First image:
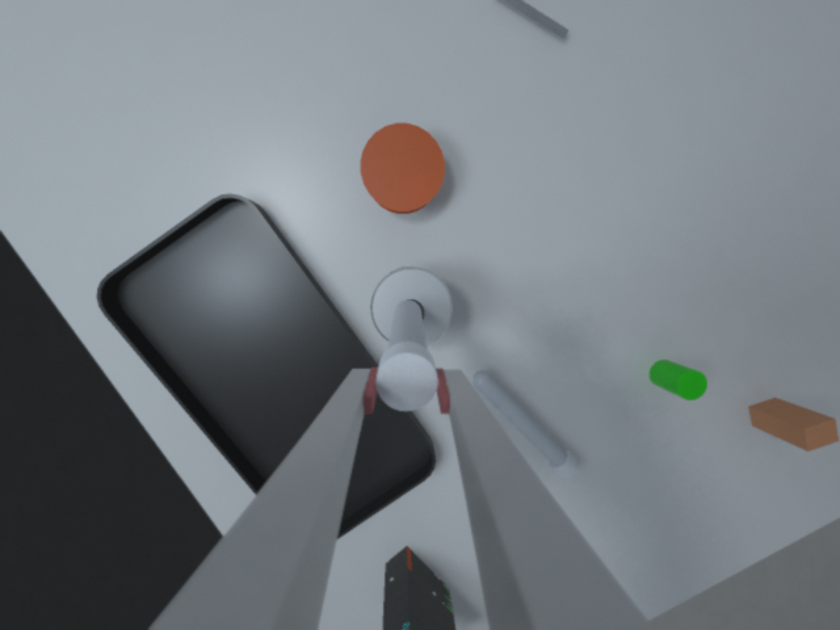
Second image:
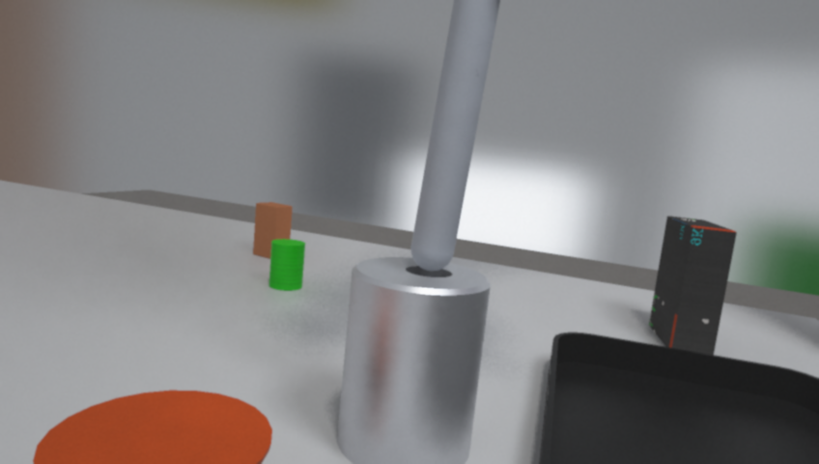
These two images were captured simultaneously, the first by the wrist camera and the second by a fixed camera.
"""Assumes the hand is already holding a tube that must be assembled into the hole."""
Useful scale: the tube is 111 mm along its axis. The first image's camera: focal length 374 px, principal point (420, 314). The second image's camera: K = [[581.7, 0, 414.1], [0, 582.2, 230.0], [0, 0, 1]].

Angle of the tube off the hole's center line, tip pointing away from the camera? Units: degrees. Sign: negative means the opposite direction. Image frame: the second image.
-2
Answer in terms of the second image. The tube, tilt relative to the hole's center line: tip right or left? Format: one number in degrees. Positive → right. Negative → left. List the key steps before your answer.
Tip at (428, 269)
50 mm back along its center line: (454, 127)
If it were straight, that would be at (444, 125)
The difference has a component of 10.1 px right
At about 2.96 px/mm, that's 10.1 / 2.96 = 3.4 mm
Its rear end leans asin(3.4 / 50) = 4° that way, so its tip points left
So: -4
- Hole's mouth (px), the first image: (410, 313)
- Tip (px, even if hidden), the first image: (407, 310)
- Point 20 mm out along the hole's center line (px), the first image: (411, 318)
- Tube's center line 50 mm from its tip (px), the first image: (407, 331)
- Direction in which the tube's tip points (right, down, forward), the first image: [-0.03, -0.20, 0.98]
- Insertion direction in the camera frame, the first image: [-0.06, -0.13, 0.99]
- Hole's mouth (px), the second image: (428, 271)
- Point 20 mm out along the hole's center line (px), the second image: (435, 215)
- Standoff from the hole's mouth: 1.1 mm
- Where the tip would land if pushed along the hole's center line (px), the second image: (428, 273)
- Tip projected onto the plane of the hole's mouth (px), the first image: (407, 310)
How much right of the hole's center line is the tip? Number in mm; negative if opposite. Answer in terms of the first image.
-1.7
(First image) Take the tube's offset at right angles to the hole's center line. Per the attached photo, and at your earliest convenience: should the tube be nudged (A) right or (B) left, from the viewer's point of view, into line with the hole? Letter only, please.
A
